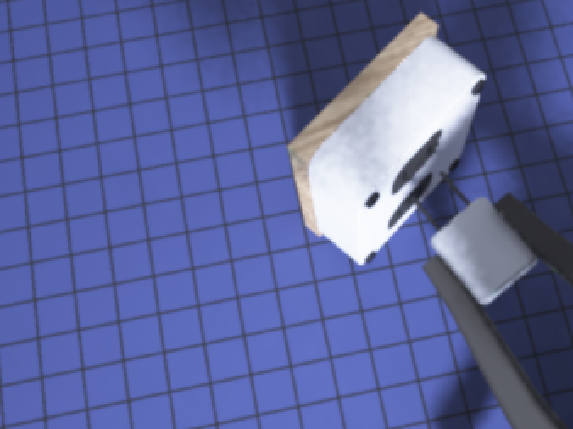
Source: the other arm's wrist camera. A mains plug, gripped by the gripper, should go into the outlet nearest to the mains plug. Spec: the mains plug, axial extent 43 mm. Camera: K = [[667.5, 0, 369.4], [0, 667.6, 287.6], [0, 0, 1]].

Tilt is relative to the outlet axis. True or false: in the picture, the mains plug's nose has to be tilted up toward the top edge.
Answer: False
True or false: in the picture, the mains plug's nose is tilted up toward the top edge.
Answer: True
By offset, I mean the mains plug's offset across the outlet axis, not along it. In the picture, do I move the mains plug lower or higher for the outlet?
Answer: Move it higher in the picture.
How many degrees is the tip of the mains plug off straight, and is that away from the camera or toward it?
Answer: 3.6°, away from the camera
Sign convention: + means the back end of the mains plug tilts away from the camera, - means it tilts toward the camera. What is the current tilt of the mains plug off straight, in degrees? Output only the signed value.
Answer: -3.6
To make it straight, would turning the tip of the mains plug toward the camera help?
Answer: Yes
